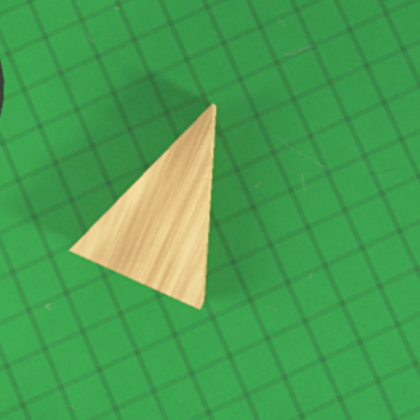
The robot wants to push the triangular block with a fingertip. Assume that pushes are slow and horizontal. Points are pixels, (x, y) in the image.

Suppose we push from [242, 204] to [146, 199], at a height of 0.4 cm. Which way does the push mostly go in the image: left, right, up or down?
left

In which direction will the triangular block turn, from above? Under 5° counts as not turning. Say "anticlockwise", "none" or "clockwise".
anticlockwise
